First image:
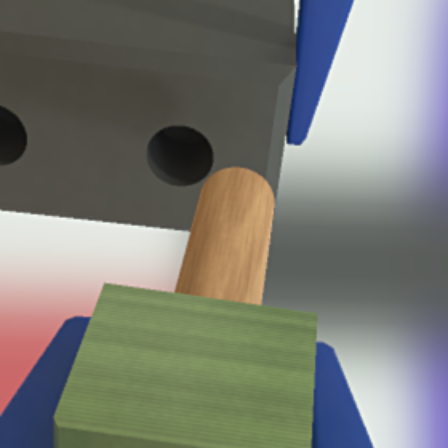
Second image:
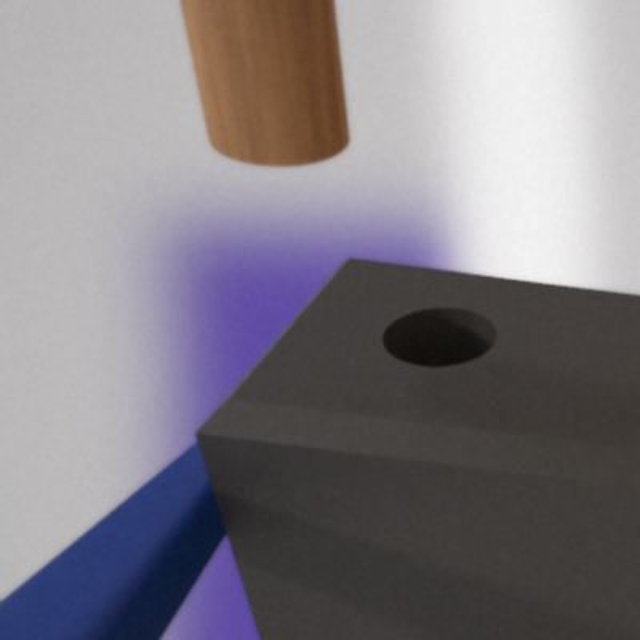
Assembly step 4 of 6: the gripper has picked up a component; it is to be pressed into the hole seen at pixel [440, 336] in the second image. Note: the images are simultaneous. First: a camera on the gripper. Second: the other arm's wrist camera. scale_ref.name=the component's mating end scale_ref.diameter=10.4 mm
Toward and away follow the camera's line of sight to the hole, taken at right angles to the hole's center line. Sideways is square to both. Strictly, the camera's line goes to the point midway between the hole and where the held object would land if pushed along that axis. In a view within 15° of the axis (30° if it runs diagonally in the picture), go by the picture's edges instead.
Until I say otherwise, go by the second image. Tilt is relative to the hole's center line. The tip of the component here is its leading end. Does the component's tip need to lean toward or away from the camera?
It needs to lean toward the camera.
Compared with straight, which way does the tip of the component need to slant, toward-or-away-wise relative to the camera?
Toward the camera
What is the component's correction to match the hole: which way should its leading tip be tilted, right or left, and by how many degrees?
Right, 2.3 degrees
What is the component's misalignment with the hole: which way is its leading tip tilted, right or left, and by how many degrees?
Left, 2.3 degrees
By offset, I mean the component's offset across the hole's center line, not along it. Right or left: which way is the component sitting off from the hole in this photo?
left
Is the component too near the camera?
Yes
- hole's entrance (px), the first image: (180, 156)
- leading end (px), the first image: (237, 201)
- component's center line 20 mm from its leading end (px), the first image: (222, 278)
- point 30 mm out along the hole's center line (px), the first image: (161, 262)
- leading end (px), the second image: (280, 137)
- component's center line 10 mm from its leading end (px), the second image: (260, 9)
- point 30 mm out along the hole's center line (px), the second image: (404, 14)
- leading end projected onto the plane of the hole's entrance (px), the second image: (323, 352)
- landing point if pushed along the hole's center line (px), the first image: (241, 133)
